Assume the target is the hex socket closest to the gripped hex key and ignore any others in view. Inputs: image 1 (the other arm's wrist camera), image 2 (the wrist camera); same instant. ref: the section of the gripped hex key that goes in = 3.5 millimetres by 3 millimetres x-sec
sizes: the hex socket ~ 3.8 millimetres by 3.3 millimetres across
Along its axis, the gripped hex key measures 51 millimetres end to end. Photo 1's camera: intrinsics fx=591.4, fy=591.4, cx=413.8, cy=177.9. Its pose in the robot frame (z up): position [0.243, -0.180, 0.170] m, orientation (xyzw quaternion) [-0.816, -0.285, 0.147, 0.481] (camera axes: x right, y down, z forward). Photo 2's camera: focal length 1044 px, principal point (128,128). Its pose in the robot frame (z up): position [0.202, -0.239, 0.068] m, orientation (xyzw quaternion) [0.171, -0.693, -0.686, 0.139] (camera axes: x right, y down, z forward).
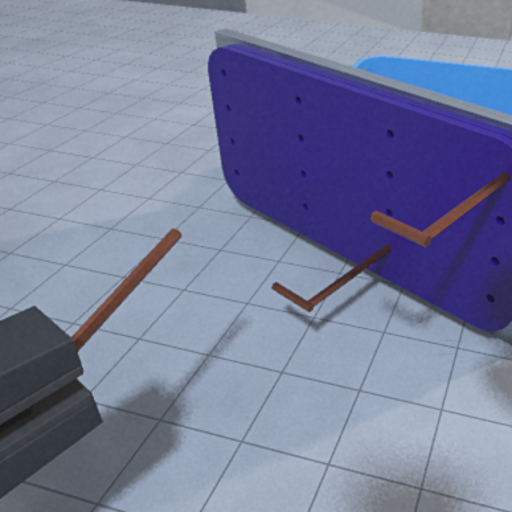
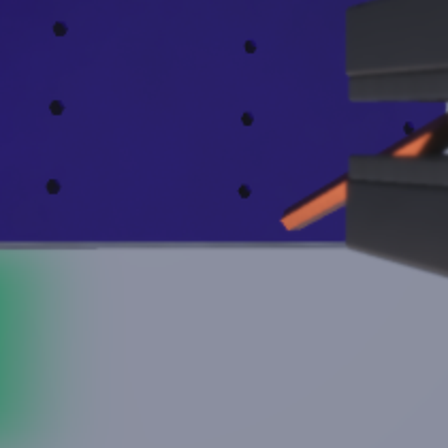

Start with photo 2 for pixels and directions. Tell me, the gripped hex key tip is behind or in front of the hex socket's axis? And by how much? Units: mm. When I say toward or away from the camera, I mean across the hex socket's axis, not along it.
behind, 4 mm

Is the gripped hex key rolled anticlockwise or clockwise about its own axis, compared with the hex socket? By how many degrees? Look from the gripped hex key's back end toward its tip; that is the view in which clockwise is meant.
Unclear from this view: probably between 1° clockwise and 32° anticlockwise. I'd look again from closer, or from another side.

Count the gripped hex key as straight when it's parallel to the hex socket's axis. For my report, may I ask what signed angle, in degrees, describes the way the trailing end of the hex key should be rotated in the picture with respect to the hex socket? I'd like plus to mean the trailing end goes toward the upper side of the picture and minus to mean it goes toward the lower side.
-15°

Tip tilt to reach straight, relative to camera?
14° toward the camera.

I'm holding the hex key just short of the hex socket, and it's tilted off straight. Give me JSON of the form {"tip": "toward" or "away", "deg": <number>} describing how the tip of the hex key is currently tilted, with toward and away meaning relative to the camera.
{"tip": "away", "deg": 14}
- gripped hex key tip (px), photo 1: (177,232)
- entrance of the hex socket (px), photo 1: (390,134)
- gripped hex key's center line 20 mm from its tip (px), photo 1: (124,290)
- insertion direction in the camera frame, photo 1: [0.61, -0.37, 0.70]
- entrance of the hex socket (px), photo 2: (53,186)
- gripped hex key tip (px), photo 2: (291,219)
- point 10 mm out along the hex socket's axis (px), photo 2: (70,188)
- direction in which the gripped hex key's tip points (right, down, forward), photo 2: [-0.22, 0.29, 0.93]
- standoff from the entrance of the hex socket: 86 mm
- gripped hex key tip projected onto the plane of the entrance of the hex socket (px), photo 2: (68,188)
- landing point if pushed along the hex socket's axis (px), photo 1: (382,130)

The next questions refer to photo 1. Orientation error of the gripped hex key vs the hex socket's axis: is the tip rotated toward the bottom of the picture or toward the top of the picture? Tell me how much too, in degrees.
up, 21°

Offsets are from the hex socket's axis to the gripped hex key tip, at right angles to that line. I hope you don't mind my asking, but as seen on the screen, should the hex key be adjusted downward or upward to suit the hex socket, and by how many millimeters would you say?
Downward, 2 mm
